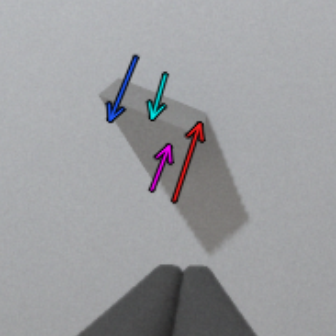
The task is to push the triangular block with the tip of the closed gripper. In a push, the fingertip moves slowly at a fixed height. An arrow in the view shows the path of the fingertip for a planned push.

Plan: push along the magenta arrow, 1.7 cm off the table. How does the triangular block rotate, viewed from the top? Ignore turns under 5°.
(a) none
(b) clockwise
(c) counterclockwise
c
